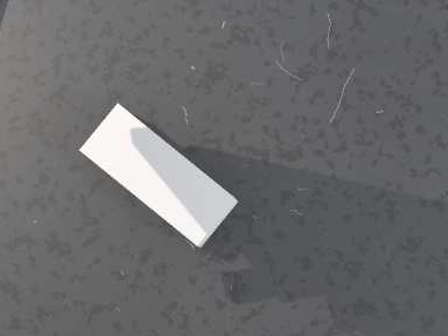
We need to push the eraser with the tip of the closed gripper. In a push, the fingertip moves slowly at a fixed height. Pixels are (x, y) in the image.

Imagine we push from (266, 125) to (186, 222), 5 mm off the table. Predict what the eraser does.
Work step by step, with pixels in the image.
In the image, it goes mostly down.
The center of mass is at (160, 176).
The push's line passes right of the center of mass.
Pushing down, right of the center of mass, turns it clockwise.
Answer: It slides, and turns clockwise by about 40° (seen from above).
